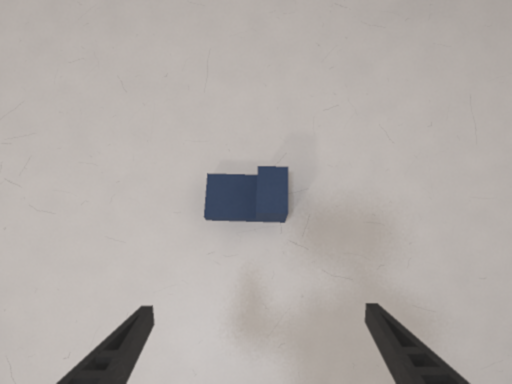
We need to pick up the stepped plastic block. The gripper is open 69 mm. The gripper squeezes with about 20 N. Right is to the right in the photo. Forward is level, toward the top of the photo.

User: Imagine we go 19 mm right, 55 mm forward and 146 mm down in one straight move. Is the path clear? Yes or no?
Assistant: Yes
